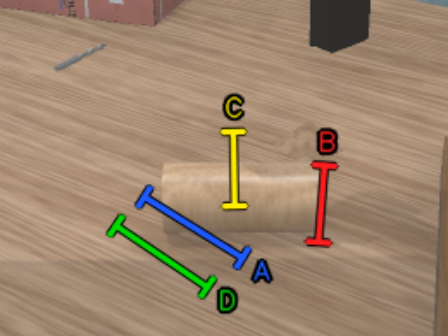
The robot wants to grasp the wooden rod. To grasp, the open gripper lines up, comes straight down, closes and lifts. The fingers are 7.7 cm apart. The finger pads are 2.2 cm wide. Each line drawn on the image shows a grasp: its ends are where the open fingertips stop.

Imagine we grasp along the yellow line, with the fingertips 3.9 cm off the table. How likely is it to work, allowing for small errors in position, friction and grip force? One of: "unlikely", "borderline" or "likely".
unlikely
